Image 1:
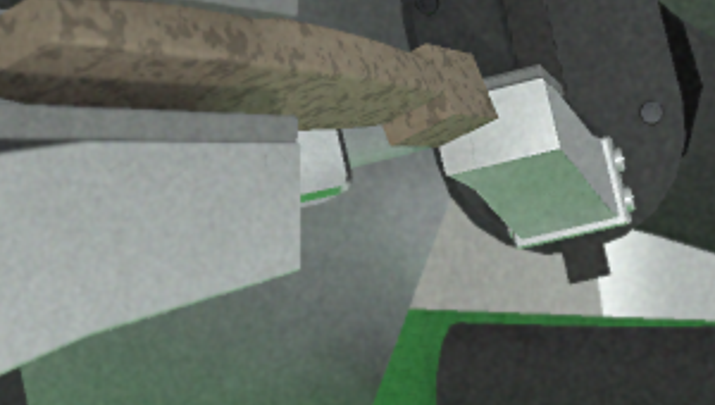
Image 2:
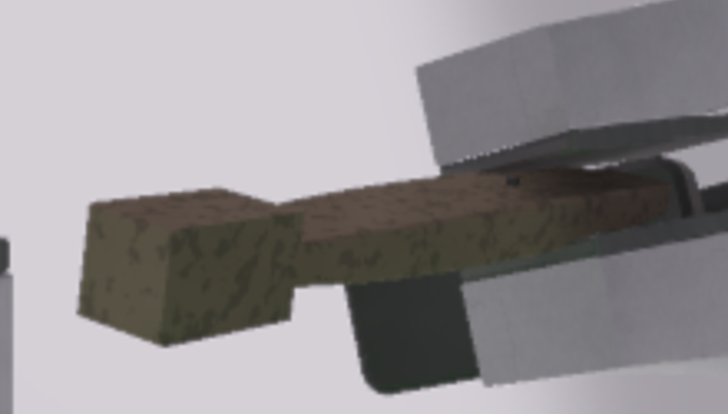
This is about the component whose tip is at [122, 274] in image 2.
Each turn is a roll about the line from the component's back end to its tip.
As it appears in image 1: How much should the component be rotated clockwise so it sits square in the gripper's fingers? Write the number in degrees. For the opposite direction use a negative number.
+24
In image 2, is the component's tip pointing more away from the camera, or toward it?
toward
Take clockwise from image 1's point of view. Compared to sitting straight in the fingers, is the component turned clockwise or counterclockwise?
counterclockwise
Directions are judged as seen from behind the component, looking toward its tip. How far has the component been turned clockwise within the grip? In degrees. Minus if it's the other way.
-24
